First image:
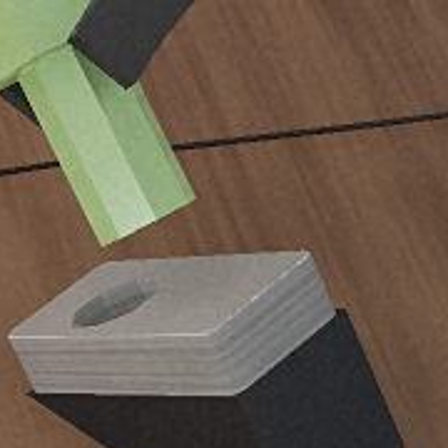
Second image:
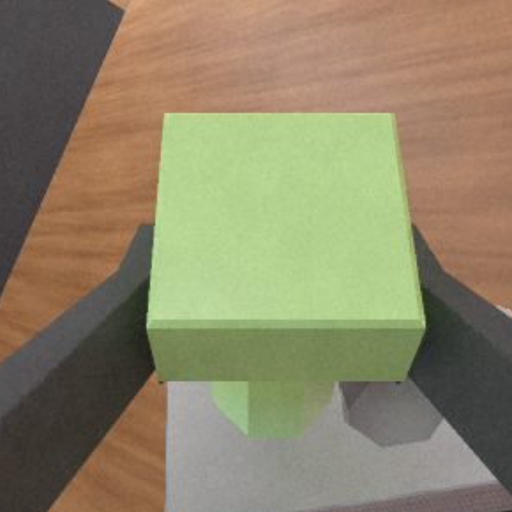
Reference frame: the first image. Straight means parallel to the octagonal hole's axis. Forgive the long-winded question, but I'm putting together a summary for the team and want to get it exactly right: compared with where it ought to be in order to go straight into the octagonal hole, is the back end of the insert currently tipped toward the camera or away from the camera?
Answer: Away
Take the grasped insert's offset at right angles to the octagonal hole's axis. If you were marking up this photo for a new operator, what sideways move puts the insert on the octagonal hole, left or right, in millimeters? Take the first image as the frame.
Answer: Left, 17 mm
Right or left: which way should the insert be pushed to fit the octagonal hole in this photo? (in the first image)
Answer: It should be pushed to the left.
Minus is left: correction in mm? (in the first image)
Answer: -17 mm
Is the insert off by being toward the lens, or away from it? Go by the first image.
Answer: Toward the lens, 20 mm.
